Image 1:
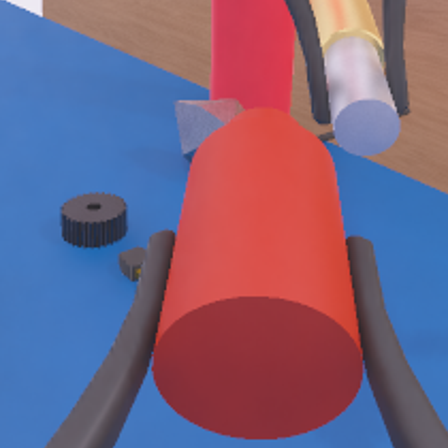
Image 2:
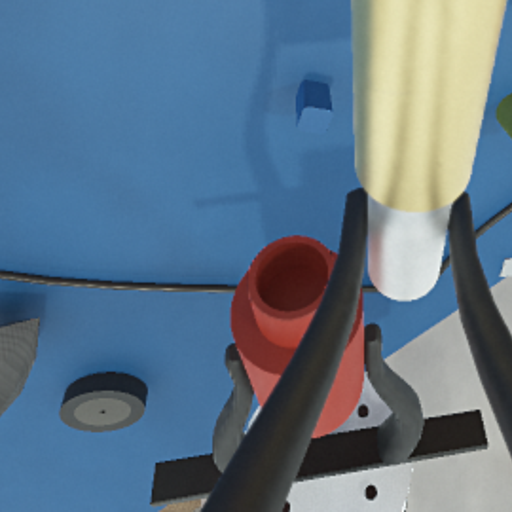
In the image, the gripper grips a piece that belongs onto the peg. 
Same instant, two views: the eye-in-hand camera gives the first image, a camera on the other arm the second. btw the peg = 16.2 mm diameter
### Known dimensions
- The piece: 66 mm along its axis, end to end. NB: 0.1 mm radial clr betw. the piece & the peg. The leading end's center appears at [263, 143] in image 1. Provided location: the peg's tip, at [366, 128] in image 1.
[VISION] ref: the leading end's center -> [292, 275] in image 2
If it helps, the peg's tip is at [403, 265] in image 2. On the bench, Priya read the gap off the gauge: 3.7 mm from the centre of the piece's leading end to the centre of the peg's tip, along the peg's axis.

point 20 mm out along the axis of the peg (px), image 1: [378, 175]
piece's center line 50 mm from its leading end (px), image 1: [259, 297]
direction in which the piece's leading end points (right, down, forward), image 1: [0.02, -0.48, 0.87]
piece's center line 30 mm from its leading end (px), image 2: [302, 329]
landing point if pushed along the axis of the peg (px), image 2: [290, 267]
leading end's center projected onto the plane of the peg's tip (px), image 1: [263, 135]
